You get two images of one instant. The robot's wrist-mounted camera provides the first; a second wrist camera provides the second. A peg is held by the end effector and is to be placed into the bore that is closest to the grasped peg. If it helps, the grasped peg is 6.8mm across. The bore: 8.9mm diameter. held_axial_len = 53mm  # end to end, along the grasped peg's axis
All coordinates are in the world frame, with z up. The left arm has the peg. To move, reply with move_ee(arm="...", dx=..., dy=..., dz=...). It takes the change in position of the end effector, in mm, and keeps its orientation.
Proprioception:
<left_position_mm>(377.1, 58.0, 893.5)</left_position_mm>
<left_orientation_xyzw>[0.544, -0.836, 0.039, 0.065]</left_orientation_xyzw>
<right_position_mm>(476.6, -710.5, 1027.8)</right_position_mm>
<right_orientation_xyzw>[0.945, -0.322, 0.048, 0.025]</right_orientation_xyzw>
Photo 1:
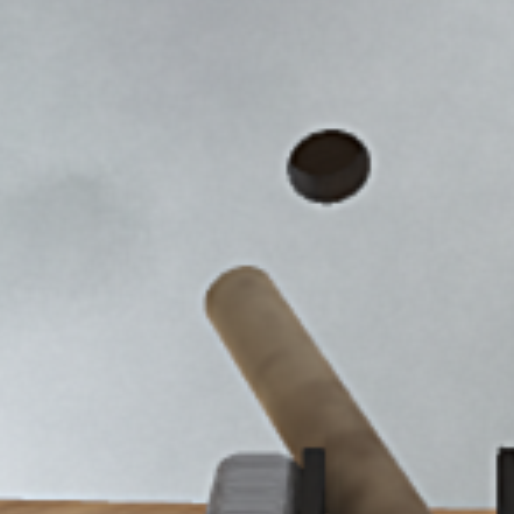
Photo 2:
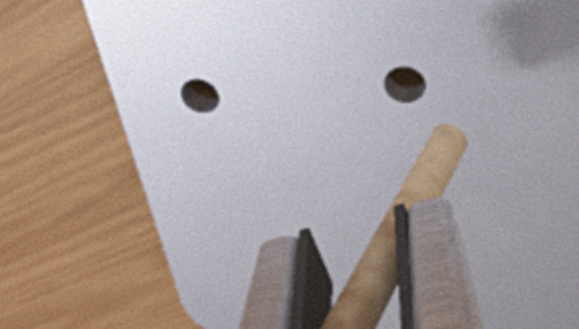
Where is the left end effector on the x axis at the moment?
377.1 mm
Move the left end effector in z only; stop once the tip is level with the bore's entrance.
move_ee(arm="left", dx=0.0, dy=0.0, dz=-22.9)
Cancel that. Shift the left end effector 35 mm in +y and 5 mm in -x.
move_ee(arm="left", dx=-5.0, dy=35.0, dz=0.0)
